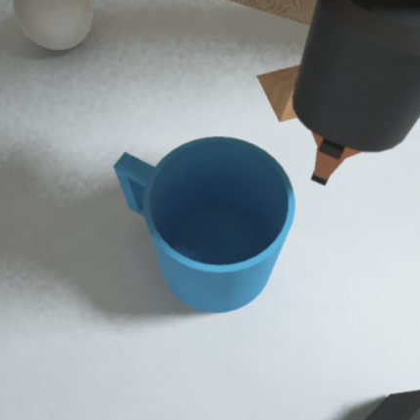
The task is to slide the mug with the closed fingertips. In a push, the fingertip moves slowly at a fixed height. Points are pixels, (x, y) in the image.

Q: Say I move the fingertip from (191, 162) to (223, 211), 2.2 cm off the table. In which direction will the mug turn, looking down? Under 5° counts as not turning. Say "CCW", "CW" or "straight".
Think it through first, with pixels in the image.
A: In the image, it goes mostly down.
The center of mass is at (209, 232). Projected to the push's height, it's at (209, 241).
The push's line passes right of the center of mass.
Pushing down, right of the center of mass, turns it clockwise.
Answer: CW
